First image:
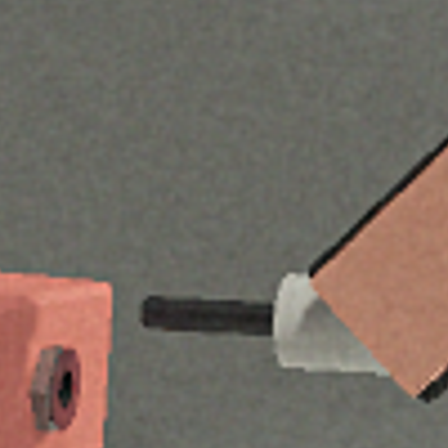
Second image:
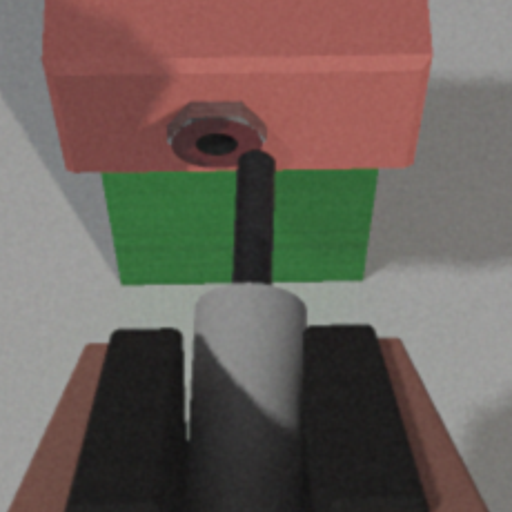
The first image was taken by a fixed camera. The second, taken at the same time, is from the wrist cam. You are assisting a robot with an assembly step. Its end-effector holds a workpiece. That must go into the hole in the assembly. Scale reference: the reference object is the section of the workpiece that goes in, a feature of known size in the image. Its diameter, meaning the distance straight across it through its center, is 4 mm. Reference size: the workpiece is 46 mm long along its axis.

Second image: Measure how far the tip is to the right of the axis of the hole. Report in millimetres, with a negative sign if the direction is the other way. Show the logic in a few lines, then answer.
Tip at (256, 156), hole at (216, 144)
Gap along the axis ≈ 7.7 mm
Pushed straight in, it lands at (254, 94)
Its miss has a component of 39.0 px right
Scale that way ≈ 9.26 px/mm
Offset = 39.0 / 9.26 = 4.2 mm
Answer: +4.2
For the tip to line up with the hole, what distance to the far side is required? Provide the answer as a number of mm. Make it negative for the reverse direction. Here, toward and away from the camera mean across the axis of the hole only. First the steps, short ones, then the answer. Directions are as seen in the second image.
The second image: tip at (256, 156), hole at (216, 144)
The first image: tip at (144, 312), hole at (65, 389)
Let g be the gap along the axis, d the offset away from the second image's camera, and s the offset to the right in the second image
s ≈ 4.2 mm
In the second image it looks 1.3 mm out along the axis: 0.85 g + 0.53 d - 0.01 s = 1.3
In the first image it looks -10.1 mm across the axis (down is positive): 0.99 d - 0.12 s = -10.1
Solving: g = 7.6 mm, d = -9.7 mm
Answer: +9.7
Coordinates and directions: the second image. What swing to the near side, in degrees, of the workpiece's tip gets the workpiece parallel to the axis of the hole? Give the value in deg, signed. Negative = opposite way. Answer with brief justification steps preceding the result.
Tip at (256, 156)
30 mm back along its center line: (246, 423)
If it were straight, that would be at (263, 429)
The difference has a component of 5.1 px to the near side
At about 3.89 px/mm, that's 5.1 / 3.89 = 1.3 mm
Its tail end leans asin(1.3 / 30) = 2° that way, so its tip points to the far side
Answer: +2
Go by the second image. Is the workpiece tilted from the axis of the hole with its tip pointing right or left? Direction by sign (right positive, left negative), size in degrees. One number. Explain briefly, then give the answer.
Tip at (256, 156)
30 mm back along its center line: (246, 423)
If it were straight, that would be at (263, 429)
The difference has a component of 16.3 px left
At about 10.65 px/mm, that's 16.3 / 10.65 = 1.5 mm
Its tail end leans asin(1.5 / 30) = 3° that way, so its tip points right
Answer: +3
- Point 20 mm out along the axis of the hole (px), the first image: (227, 407)
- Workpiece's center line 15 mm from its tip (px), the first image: (264, 319)
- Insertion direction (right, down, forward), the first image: [-0.97, -0.10, 0.20]
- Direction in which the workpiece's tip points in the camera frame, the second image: [0.02, -0.88, 0.47]
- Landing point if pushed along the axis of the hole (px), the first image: (83, 306)
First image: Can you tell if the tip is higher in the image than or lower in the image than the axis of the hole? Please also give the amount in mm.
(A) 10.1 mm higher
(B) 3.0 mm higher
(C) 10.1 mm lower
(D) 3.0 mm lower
A
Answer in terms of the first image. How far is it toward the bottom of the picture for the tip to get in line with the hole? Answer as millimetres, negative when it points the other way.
+10.1
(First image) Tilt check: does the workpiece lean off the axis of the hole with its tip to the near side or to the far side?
Far side
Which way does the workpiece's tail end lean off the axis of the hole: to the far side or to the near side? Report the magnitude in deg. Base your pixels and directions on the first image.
3° to the near side
